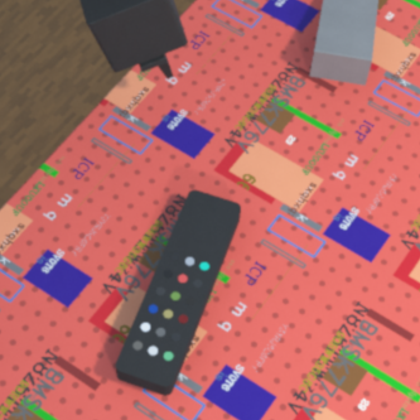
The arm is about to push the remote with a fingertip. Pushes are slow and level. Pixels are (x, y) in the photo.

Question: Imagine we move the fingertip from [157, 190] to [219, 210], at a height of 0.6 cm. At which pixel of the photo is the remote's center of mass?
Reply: [180, 288]

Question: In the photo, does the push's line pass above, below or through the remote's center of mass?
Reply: Above it

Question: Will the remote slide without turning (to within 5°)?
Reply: No
